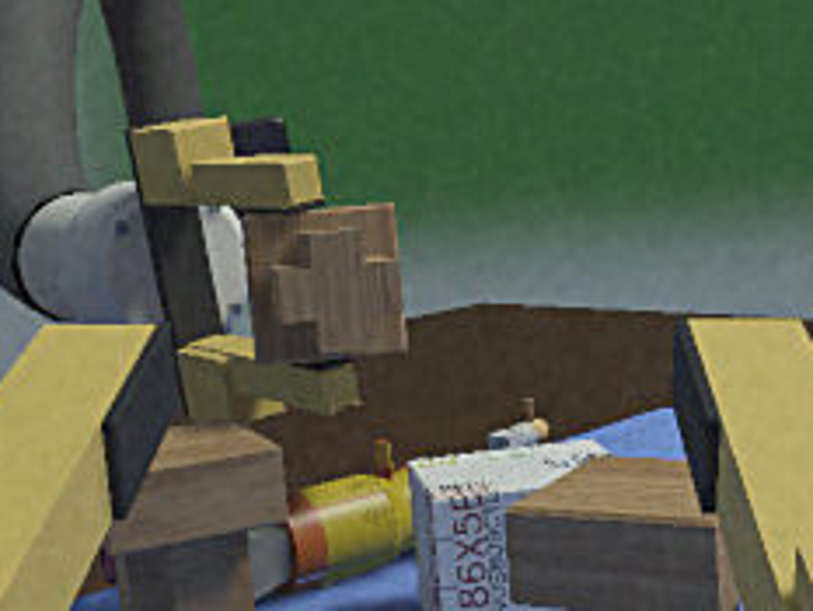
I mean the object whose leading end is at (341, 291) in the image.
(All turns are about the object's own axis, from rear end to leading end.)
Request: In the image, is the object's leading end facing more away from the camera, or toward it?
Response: Toward
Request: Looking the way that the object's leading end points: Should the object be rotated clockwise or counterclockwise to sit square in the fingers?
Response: Clockwise
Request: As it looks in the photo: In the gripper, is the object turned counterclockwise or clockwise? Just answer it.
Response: Clockwise
